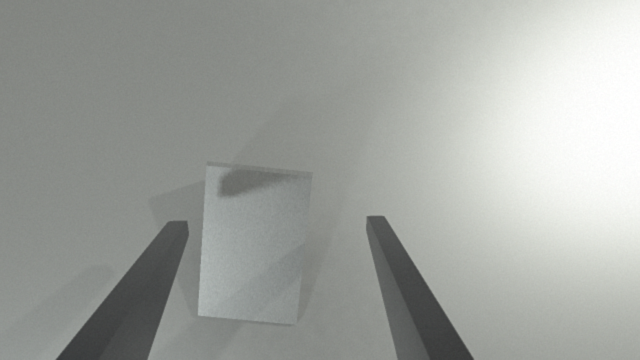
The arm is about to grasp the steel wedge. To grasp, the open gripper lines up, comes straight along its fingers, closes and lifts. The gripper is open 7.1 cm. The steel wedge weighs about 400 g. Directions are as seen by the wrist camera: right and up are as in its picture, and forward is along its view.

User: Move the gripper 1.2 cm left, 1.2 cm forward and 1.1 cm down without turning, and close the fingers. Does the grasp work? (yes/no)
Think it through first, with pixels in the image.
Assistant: Open fingertips: (169, 250) and (336, 245)
Their height above the table: 2.4 cm
Way in: clear.
Between the pads: nothing. They close 0.5 cm short of it.
Answer: no

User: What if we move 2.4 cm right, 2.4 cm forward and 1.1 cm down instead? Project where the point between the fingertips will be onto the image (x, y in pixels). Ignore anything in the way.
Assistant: (335, 243)

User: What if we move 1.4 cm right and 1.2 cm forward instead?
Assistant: (312, 221)

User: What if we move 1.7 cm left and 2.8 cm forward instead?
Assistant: (247, 218)

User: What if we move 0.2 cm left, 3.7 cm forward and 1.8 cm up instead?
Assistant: (282, 180)

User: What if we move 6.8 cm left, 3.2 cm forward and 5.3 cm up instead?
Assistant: (142, 106)

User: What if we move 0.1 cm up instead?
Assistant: (278, 221)
